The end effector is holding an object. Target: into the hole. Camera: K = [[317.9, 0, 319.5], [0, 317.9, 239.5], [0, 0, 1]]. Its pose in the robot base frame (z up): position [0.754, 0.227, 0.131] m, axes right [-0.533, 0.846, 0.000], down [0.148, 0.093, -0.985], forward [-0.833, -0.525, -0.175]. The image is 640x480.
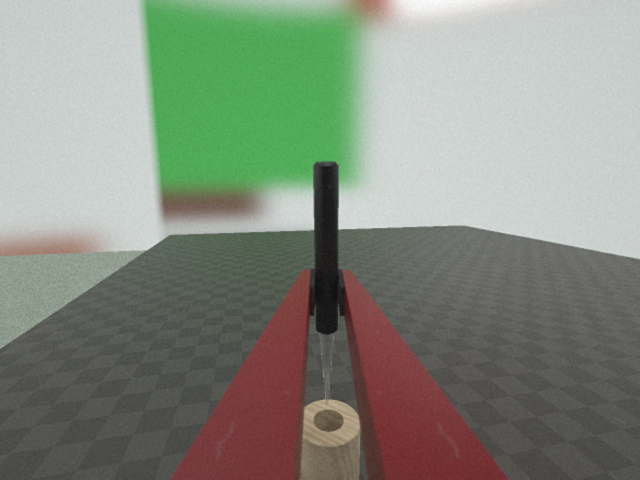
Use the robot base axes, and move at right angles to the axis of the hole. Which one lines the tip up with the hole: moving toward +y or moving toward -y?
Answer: +y
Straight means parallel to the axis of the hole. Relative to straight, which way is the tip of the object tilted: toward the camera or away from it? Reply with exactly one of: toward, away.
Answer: away
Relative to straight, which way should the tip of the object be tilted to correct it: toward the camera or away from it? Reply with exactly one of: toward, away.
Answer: toward
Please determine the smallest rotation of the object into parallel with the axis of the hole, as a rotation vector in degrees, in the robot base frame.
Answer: [3, -7, 0]
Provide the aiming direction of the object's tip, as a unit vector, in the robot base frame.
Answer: [-0.12, -0.06, -0.99]
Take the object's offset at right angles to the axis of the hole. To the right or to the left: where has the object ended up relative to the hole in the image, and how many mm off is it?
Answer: To the left, 0.6 mm
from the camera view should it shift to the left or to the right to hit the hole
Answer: to the right
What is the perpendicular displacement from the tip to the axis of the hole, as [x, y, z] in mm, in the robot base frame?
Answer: [5.3, 3.9, 0.0]
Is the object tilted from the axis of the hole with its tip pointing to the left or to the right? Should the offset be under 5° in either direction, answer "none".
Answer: none
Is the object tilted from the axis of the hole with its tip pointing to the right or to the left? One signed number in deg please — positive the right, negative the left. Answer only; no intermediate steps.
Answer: +0.4
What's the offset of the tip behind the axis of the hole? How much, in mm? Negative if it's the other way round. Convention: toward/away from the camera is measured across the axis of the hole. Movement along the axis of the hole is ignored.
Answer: +6.6
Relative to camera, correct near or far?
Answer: Near
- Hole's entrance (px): (328, 420)
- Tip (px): (327, 403)
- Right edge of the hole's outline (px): (343, 420)
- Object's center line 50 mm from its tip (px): (326, 295)
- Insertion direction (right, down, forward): [0.00, 0.98, 0.18]
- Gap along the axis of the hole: 2.5 mm
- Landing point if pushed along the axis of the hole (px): (327, 408)
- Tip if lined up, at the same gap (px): (328, 414)
